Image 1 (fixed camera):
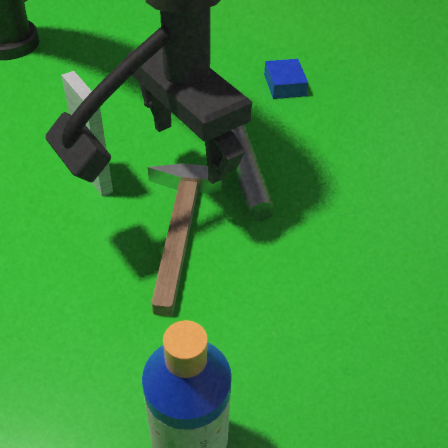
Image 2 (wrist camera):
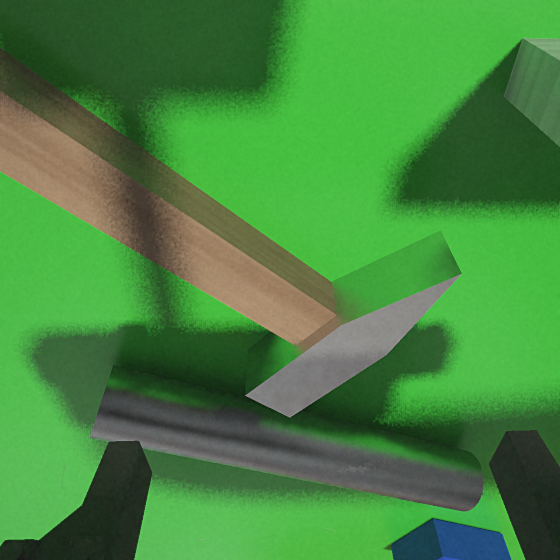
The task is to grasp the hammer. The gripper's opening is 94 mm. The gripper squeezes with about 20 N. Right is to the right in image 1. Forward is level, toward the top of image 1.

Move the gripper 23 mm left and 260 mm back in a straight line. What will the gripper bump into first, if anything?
The bottle
